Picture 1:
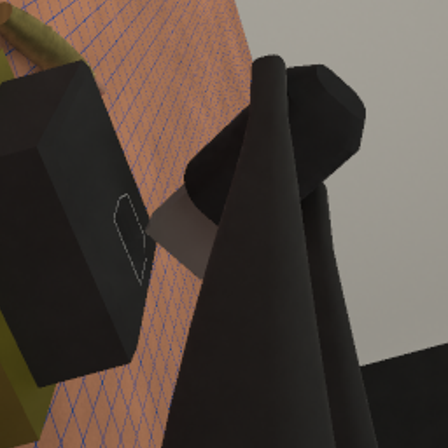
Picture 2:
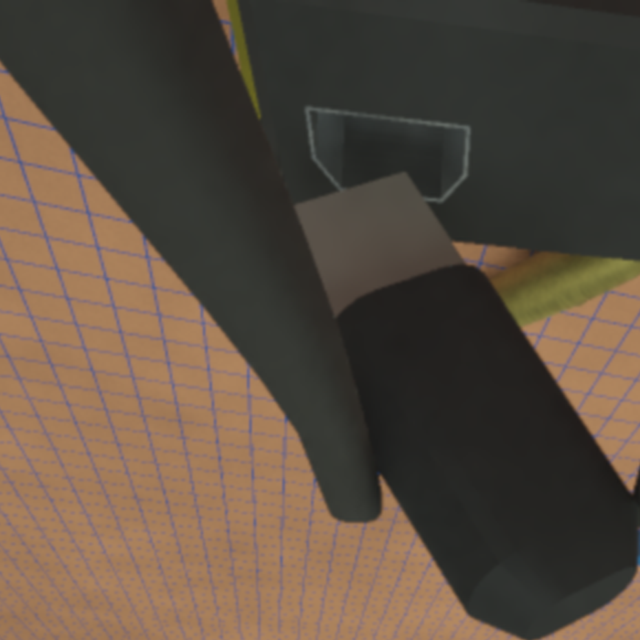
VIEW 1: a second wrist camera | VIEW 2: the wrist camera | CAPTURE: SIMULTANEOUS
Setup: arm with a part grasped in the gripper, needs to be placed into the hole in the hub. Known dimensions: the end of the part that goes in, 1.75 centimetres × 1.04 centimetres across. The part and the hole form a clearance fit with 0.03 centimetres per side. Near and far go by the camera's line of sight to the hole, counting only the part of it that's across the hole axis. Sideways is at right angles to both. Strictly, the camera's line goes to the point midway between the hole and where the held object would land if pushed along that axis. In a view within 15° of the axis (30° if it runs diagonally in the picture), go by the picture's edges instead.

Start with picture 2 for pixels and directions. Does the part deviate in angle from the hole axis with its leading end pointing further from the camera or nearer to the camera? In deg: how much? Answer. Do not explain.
Further, 9°
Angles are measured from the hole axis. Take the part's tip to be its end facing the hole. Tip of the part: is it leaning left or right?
Left.
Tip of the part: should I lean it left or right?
Right.
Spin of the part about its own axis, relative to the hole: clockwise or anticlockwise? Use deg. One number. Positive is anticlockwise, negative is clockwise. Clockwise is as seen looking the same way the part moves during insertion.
-6
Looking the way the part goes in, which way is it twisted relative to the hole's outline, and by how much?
Clockwise, 6°
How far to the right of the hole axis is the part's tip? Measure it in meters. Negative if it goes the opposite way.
-0.0058
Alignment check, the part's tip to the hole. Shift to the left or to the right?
Right
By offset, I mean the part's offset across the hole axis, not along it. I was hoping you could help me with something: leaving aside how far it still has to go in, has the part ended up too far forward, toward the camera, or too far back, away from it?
back
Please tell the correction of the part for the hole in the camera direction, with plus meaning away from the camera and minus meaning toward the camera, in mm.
-1.4 mm
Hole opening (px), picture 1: [131, 233]
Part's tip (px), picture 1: [178, 240]
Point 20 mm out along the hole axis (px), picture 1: [213, 211]
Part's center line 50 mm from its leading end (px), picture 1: [322, 107]
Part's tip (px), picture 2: [338, 228]
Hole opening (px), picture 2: [390, 158]
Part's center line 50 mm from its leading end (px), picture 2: [554, 563]
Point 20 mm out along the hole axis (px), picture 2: [384, 309]
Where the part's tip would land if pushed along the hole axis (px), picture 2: [342, 158]
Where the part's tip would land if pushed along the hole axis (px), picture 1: [140, 250]
